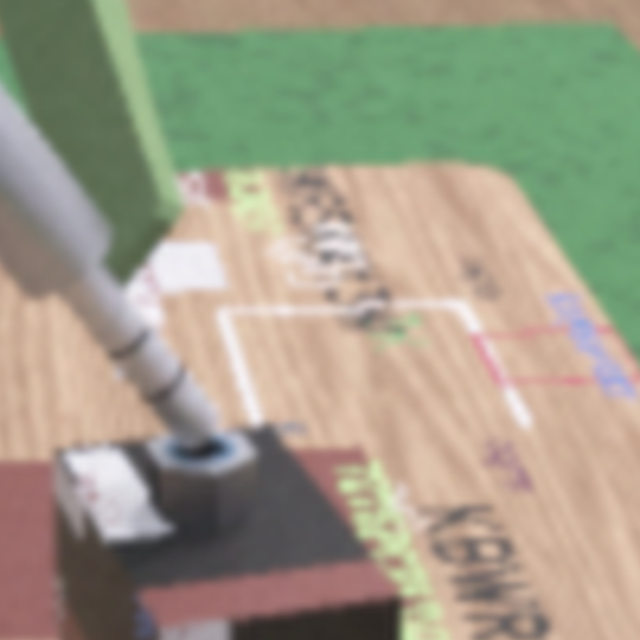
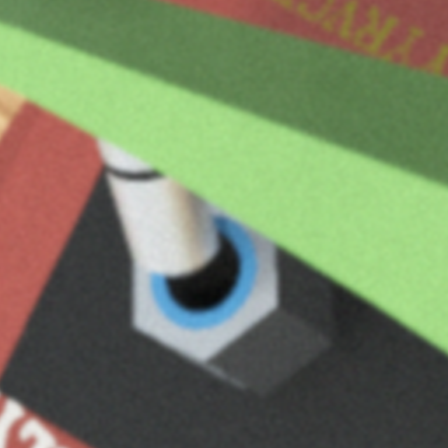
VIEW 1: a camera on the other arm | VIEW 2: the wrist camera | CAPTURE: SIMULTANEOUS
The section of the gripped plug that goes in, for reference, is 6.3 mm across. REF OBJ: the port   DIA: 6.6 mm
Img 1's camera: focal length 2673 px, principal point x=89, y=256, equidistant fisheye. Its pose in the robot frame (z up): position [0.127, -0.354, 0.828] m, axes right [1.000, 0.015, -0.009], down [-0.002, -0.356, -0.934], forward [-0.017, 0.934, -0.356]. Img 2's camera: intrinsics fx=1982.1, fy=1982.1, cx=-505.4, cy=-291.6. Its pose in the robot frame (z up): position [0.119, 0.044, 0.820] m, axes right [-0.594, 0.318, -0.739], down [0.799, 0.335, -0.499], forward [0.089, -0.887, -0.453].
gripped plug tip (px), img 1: x=202, y=433
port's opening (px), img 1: x=200, y=449
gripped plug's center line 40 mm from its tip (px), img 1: x=16, y=198
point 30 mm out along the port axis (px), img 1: x=202, y=218
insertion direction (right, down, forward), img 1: [0.01, 0.93, 0.36]
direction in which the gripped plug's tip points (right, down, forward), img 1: [0.55, 0.70, 0.45]
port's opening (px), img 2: x=202, y=271
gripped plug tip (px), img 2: x=178, y=257
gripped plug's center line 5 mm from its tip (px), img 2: x=161, y=202
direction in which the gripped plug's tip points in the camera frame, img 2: [0.34, 0.90, 0.26]
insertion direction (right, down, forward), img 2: [0.74, 0.50, 0.45]
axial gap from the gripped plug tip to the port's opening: 2 mm
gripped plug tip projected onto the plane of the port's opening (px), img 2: x=196, y=269
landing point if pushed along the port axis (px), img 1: x=202, y=450
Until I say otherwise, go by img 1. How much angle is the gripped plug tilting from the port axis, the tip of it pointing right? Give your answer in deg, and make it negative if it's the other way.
33
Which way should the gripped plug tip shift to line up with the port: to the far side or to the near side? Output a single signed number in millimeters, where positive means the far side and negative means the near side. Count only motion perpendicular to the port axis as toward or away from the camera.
1
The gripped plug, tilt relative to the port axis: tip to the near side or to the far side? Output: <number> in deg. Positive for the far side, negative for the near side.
13
